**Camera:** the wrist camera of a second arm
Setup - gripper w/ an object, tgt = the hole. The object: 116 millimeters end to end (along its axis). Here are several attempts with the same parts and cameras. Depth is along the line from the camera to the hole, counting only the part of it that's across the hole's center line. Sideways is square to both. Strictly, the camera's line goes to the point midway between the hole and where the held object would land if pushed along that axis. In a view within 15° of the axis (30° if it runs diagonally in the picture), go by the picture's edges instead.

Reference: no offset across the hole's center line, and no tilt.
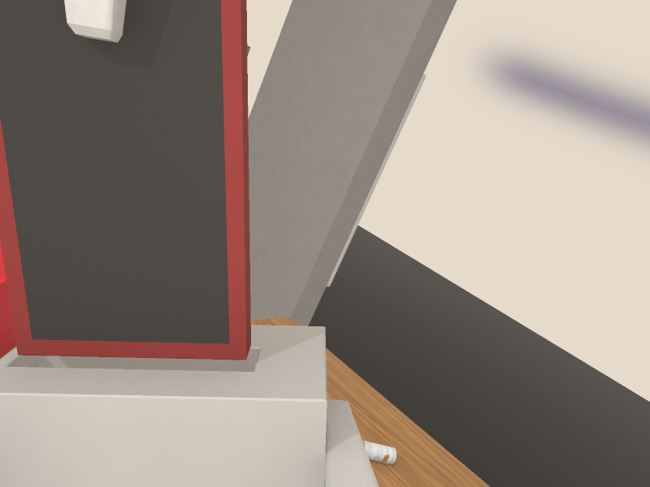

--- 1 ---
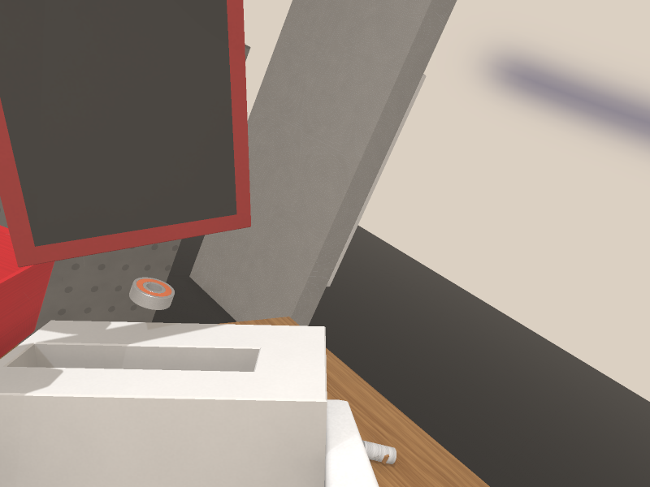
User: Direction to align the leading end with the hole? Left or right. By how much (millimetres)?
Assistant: 3.7 mm left
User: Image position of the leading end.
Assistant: (144, 239)
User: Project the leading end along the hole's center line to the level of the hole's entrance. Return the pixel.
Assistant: (151, 339)

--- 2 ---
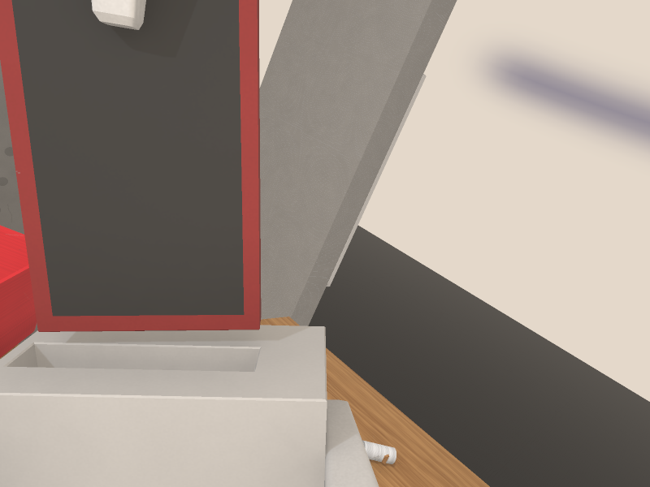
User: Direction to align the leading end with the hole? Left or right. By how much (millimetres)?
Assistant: 5.0 mm left
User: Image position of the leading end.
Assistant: (155, 324)
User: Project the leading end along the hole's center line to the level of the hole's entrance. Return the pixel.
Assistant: (156, 342)
